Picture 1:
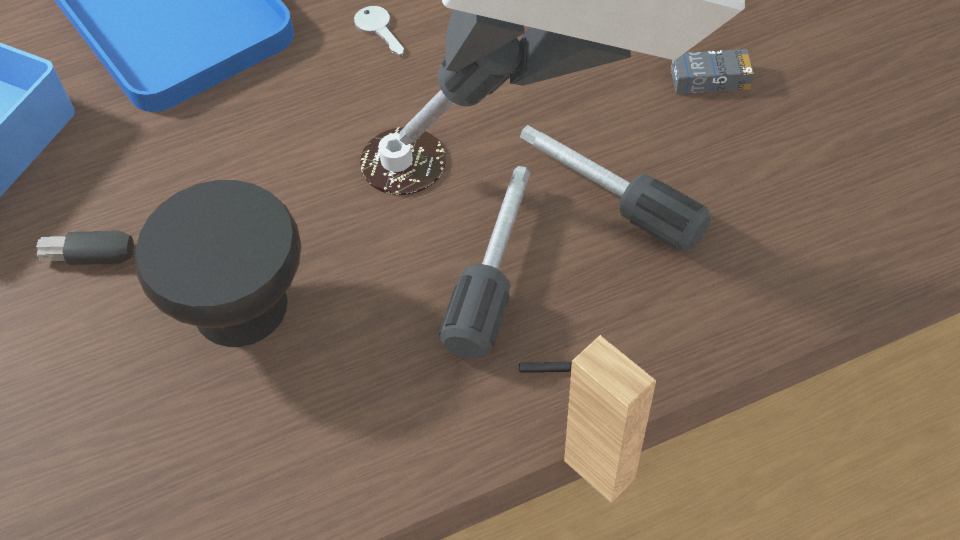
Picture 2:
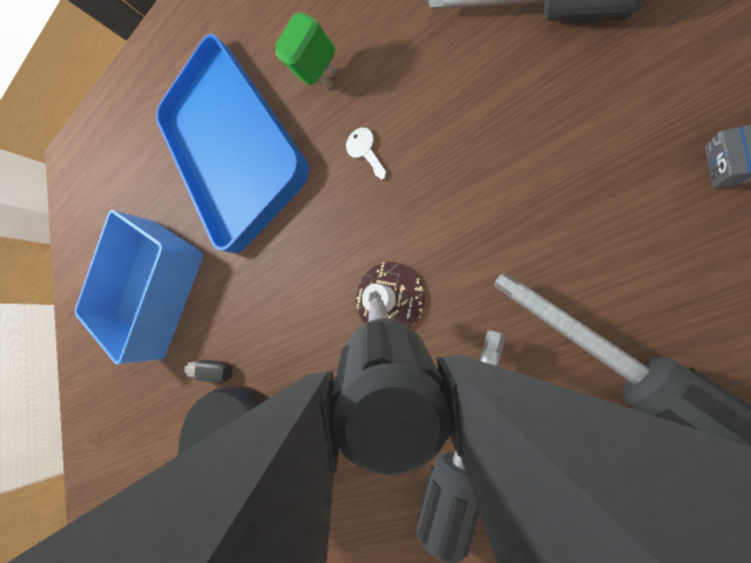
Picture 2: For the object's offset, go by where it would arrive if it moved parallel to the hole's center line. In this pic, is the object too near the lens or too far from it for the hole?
Too near
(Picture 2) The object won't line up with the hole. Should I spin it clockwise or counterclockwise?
Spin it 16° clockwise.
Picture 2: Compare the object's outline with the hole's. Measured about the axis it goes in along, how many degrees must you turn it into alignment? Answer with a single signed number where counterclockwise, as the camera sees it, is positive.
-16 degrees
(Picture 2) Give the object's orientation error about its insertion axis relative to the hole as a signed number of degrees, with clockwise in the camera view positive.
-16°
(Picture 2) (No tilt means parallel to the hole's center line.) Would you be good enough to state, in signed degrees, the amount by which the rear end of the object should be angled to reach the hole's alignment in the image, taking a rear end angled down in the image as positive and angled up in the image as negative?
-12°
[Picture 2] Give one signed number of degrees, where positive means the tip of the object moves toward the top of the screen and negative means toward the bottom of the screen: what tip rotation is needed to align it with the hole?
-12
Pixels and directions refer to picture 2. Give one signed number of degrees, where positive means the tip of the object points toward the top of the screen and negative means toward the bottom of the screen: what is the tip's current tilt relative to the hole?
12
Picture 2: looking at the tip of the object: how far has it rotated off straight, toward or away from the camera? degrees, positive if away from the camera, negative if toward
+30°
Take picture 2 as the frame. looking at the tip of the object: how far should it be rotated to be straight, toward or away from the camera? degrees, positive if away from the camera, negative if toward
-30°
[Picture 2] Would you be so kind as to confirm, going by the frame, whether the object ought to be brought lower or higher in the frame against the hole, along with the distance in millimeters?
Higher, 4.0 mm
